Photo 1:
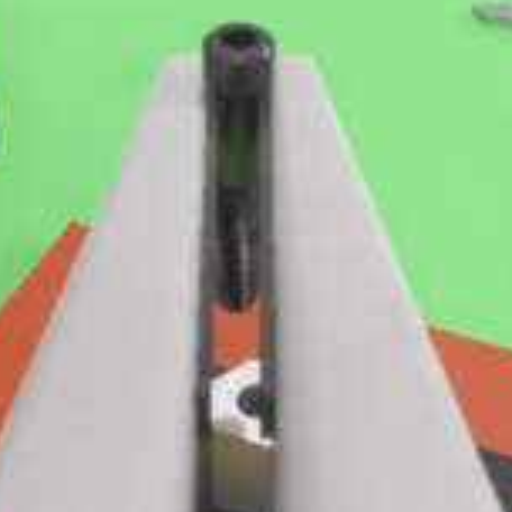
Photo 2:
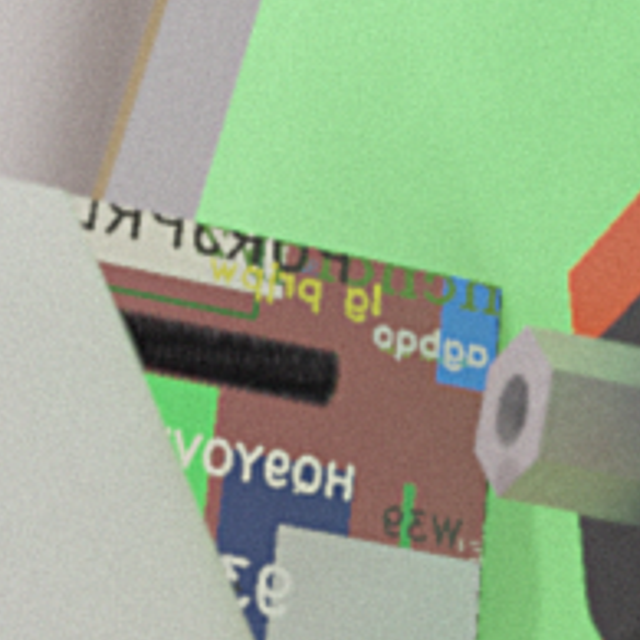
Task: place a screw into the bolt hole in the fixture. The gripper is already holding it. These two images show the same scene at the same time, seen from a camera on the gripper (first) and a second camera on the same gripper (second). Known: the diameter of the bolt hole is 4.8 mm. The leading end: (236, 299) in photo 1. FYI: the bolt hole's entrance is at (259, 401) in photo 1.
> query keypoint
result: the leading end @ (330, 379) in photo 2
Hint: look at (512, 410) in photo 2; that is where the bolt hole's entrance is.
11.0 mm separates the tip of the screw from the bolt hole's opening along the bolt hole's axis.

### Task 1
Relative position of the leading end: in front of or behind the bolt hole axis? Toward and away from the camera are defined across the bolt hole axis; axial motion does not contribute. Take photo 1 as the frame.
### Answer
Behind
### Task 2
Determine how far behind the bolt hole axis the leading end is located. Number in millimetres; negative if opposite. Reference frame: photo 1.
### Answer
2.7
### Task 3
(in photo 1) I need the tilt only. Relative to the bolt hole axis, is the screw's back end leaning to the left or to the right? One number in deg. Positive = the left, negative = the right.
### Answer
0.0
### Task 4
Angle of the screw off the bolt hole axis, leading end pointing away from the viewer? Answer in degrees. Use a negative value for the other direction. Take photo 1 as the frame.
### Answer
0.0
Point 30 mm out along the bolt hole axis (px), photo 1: (265, 159)
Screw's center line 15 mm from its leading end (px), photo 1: (237, 176)
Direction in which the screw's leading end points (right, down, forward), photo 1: [0.00, 0.84, 0.55]
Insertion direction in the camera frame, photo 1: [0.00, 0.84, 0.55]
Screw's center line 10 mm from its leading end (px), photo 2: (182, 349)
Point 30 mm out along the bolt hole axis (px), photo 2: (57, 318)
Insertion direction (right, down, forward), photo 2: [0.97, 0.20, 0.12]
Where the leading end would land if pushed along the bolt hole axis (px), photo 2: (489, 412)
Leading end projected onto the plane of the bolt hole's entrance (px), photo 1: (236, 380)
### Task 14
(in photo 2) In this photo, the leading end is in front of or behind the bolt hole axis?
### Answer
Behind
